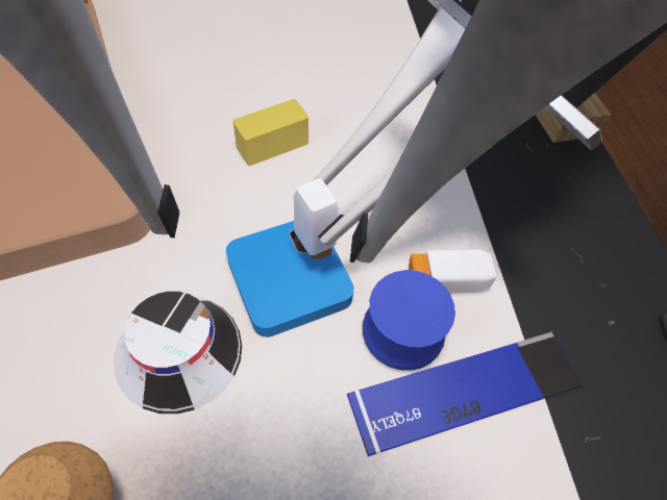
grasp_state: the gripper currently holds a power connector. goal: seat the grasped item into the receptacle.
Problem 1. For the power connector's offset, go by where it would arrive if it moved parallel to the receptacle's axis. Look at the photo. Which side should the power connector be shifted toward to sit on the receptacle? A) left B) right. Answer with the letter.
A
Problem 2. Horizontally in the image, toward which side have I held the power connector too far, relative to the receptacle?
The right.
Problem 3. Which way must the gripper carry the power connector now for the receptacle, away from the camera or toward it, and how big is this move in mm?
Away from the camera, 10 mm.
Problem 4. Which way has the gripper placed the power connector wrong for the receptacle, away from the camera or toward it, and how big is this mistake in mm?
Toward the camera, 10 mm.
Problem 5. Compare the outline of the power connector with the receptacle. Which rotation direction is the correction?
Clockwise
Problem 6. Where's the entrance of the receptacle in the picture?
[303, 239]
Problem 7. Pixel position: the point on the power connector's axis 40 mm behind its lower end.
[316, 202]
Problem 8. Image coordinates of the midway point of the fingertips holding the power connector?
[311, 223]
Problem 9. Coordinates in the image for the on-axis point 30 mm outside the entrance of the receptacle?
[303, 207]
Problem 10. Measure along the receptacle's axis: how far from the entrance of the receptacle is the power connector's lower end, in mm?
7 mm
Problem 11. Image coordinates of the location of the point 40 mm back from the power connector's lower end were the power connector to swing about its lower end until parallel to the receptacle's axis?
[316, 201]
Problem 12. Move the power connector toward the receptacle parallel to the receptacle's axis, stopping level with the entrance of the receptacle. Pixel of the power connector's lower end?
[314, 253]
